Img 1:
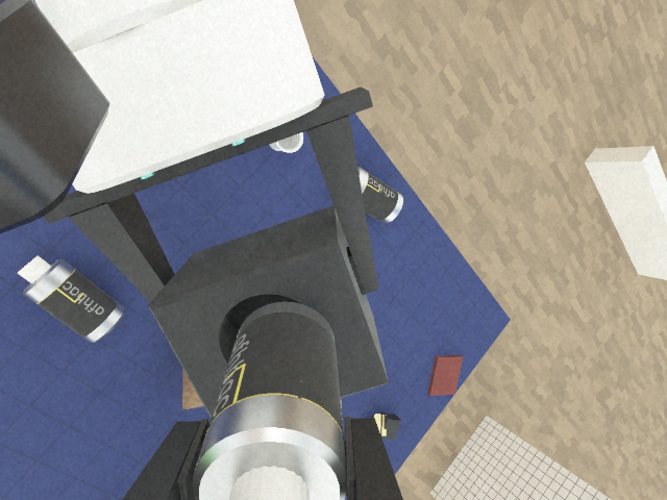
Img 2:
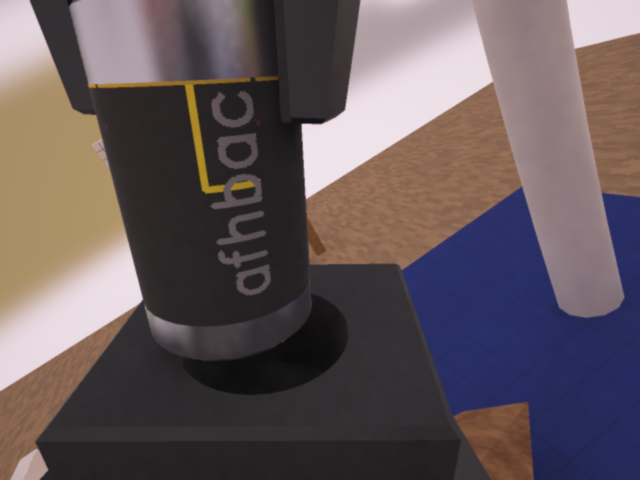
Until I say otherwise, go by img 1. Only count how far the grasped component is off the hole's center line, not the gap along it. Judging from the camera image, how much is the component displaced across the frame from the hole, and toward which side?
5.8 mm toward the right
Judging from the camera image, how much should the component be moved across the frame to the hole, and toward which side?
5.8 mm toward the left
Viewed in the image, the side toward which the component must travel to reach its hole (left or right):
Left
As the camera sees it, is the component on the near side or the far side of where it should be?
the near side
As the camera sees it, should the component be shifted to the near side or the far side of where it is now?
the far side
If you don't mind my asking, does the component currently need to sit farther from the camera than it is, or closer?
farther
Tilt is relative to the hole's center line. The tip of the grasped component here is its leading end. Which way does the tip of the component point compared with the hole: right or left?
Left
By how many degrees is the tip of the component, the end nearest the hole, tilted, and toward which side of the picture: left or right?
2° to the left
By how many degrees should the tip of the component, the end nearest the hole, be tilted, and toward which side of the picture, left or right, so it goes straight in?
2° to the right
